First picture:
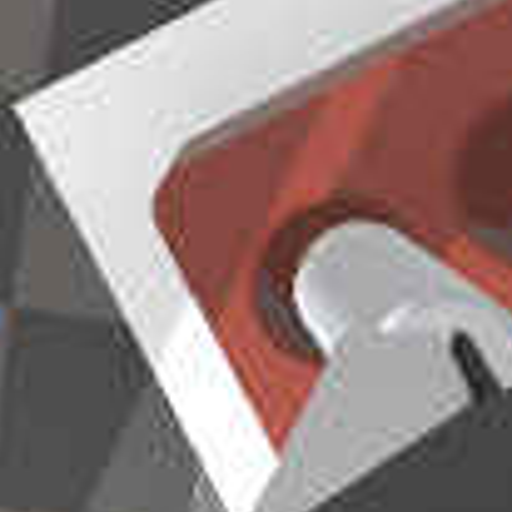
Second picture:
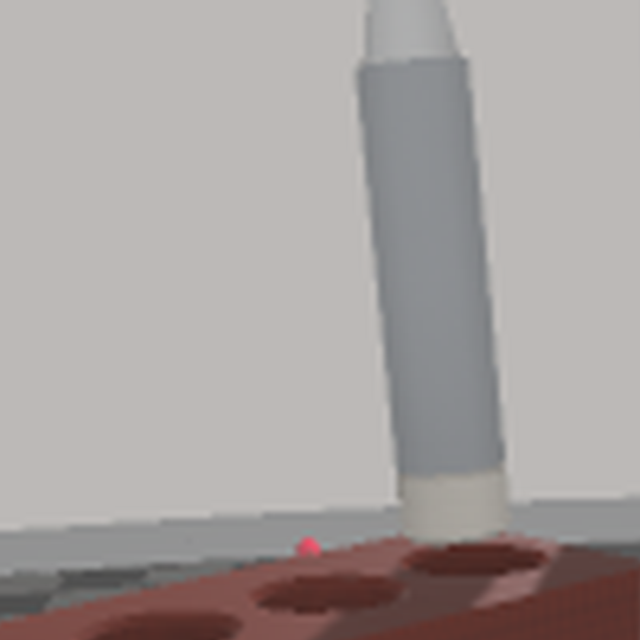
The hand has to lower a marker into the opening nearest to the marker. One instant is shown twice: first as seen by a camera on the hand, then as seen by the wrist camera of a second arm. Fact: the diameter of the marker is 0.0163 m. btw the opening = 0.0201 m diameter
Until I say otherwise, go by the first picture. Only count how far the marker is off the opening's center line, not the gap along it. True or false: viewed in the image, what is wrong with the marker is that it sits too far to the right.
True
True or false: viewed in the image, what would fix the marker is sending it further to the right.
False
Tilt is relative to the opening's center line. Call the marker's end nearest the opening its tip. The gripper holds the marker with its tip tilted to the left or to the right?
The tip is tilted to the left.
